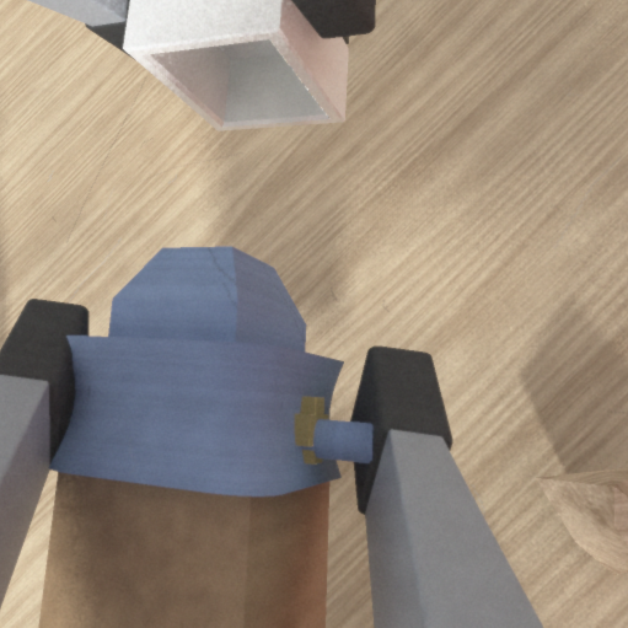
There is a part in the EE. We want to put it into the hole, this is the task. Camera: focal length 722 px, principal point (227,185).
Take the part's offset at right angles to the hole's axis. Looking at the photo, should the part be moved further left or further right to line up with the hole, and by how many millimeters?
Further right, 1.0 mm
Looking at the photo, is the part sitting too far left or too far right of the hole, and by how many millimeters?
Too far left, 1.0 mm
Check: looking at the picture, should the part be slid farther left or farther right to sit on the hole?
Farther right
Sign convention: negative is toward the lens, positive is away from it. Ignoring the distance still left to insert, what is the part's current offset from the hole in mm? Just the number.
-2.1
